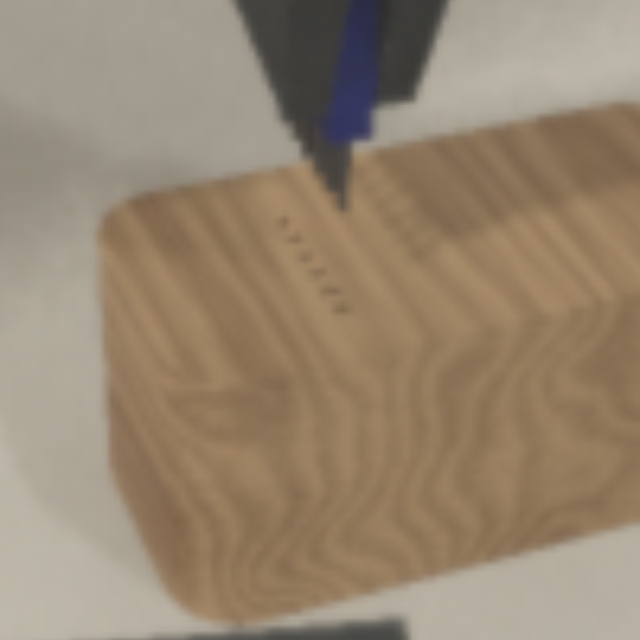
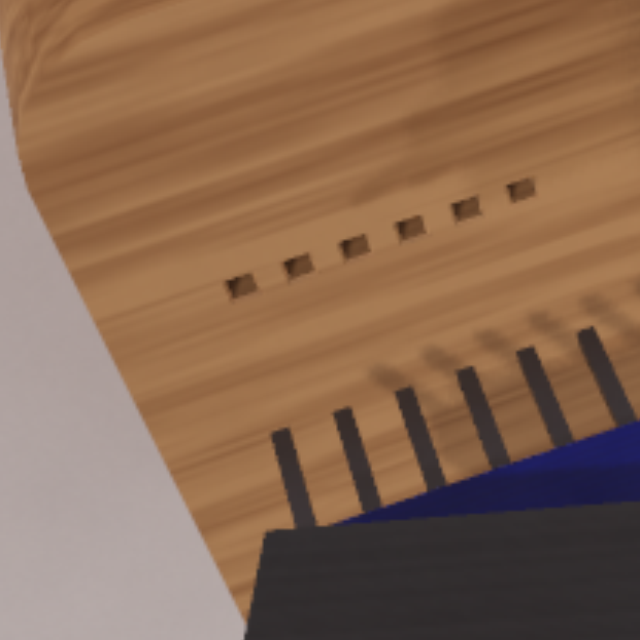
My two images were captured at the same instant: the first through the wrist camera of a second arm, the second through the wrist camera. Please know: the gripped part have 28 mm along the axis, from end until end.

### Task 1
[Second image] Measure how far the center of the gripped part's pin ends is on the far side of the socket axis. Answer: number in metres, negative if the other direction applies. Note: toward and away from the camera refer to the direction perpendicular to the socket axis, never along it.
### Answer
0.0000
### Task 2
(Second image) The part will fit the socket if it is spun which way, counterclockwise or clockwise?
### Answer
counterclockwise
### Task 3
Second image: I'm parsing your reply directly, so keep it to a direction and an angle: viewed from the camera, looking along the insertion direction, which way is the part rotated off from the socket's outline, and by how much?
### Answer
clockwise 2°
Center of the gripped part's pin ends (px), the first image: (313, 164)
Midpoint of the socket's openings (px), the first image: (311, 263)
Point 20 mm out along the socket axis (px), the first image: (314, 102)
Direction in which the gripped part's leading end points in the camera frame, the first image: [-0.02, 0.79, 0.61]
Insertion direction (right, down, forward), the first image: [-0.02, 0.79, 0.61]
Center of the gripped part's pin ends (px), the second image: (435, 384)
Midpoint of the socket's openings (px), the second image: (384, 239)
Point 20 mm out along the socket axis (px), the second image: (472, 480)
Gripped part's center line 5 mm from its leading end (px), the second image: (459, 448)
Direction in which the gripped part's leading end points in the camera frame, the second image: [-0.31, -0.62, 0.72]
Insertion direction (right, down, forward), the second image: [-0.31, -0.62, 0.72]
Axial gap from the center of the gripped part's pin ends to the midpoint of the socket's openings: 0.0126 m
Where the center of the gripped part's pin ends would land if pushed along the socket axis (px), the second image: (382, 240)
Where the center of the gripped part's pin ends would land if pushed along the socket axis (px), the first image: (311, 263)
